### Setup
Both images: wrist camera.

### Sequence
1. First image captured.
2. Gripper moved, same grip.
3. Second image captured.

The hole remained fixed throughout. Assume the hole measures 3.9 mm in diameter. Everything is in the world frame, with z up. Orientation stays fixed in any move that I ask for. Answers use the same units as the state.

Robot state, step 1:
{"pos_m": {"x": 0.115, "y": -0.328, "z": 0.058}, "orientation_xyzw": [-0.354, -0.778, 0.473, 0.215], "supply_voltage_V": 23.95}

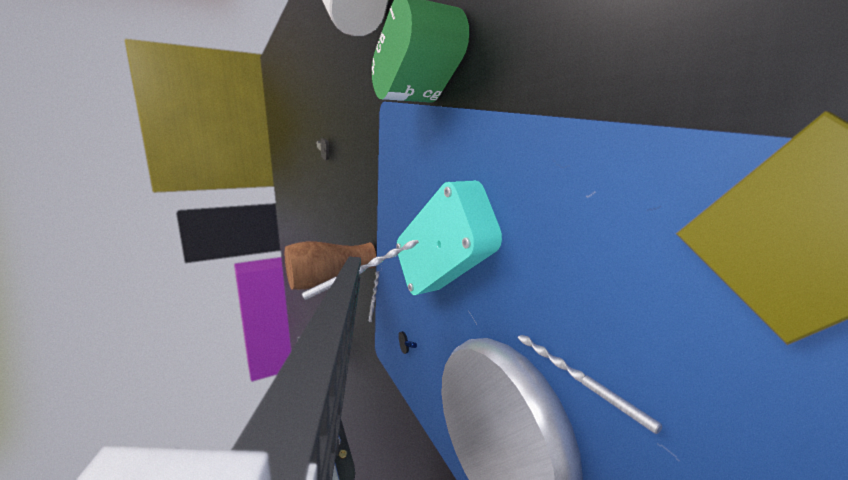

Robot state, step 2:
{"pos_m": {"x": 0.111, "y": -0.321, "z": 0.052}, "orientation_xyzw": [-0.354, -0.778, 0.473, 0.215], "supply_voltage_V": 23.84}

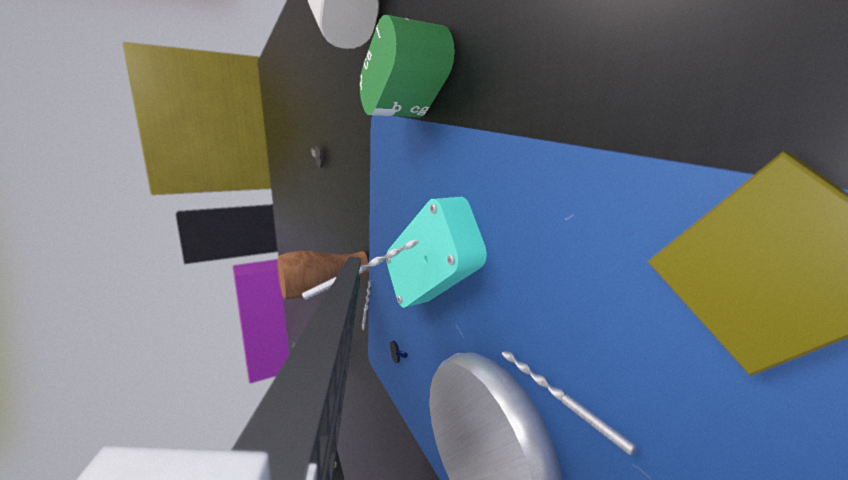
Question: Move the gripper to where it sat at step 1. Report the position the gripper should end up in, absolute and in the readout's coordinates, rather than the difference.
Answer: {"x": 0.115, "y": -0.328, "z": 0.058}
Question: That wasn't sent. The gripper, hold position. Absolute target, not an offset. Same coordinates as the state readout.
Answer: {"x": 0.111, "y": -0.321, "z": 0.052}
